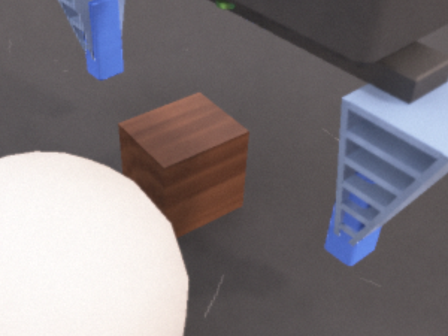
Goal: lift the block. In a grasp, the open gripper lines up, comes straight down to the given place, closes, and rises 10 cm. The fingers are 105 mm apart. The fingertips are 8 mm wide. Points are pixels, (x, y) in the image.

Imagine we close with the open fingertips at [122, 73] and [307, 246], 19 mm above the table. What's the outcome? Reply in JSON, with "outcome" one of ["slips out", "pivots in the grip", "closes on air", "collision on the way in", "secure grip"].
{"outcome": "secure grip"}
